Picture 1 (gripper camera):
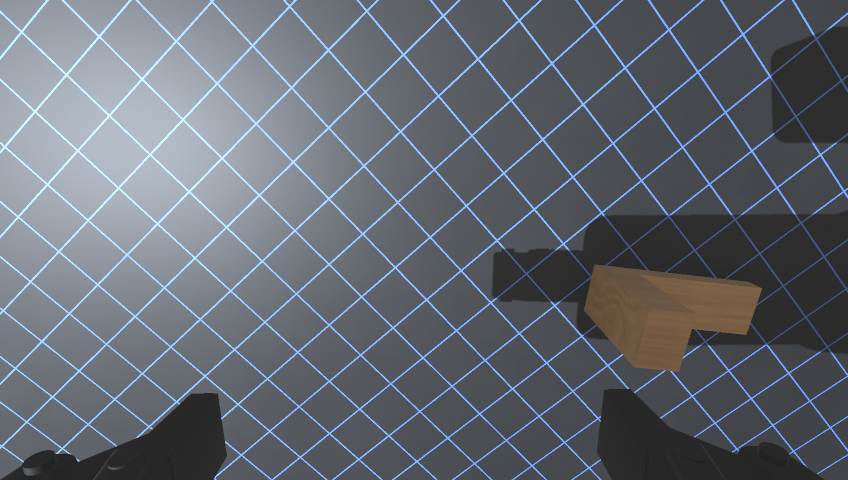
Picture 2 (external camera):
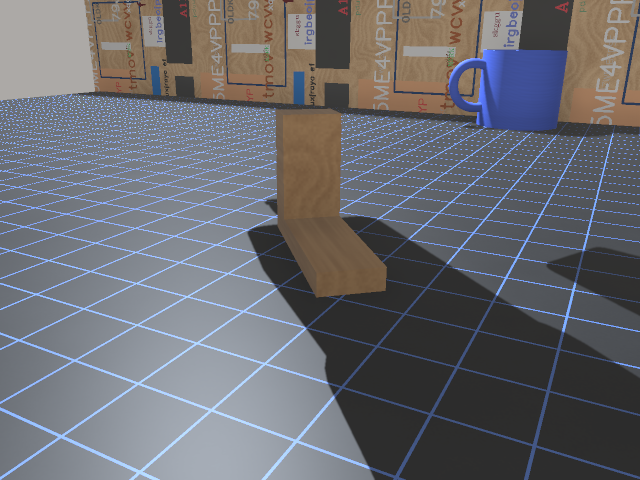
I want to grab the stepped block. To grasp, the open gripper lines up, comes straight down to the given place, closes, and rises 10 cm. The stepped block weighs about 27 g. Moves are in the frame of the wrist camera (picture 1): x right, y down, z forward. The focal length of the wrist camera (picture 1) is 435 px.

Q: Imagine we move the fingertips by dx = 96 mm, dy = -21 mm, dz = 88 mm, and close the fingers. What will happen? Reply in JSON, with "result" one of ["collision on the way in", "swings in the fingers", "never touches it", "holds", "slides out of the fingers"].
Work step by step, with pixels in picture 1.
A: Open fingertips: (530, 294) and (736, 293)
Their height above the table: 36 mm
Way in: clear.
The fingers overlap it by 21 mm from their tips.
Width at the pads: 19 mm
Once gripped, the pads press on it head-on.
Weight: about 27 g
Center of mass: (653, 307), 19 mm horizontally from the middle of where it's gripped
The pads can hold that.
Answer: {"result": "holds"}
